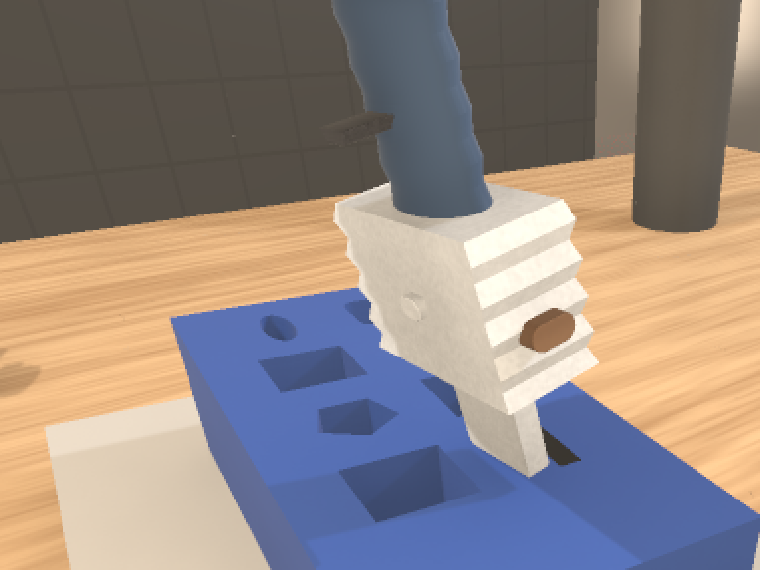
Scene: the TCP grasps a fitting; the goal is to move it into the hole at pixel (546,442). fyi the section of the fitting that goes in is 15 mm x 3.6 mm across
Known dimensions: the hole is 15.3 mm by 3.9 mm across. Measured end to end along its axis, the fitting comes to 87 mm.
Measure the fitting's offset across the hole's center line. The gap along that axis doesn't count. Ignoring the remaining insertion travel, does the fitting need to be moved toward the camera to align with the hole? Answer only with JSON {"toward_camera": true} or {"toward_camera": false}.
{"toward_camera": false}

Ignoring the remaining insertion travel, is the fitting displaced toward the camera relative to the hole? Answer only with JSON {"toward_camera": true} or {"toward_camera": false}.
{"toward_camera": true}

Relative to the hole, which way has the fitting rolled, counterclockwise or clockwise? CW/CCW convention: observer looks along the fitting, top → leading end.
counterclockwise

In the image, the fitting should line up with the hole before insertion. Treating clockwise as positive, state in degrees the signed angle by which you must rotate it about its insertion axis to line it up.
+8°

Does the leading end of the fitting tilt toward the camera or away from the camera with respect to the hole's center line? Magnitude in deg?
away, 4°

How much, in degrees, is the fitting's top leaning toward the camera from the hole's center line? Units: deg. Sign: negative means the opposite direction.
4

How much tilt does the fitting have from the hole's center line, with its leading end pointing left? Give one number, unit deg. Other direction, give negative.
-11

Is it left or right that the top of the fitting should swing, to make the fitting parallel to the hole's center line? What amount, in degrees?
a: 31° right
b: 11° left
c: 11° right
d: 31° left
c

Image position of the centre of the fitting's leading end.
(509, 454)

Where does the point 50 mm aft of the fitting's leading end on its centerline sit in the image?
(406, 71)

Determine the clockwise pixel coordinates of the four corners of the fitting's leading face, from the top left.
(473, 444), (491, 433), (547, 465), (529, 477)

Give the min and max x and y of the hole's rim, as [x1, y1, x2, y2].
[512, 420, 582, 466]

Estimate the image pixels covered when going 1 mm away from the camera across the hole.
3.0

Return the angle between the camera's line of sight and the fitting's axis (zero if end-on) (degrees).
57°

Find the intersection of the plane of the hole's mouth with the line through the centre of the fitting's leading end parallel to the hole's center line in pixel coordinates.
(509, 465)
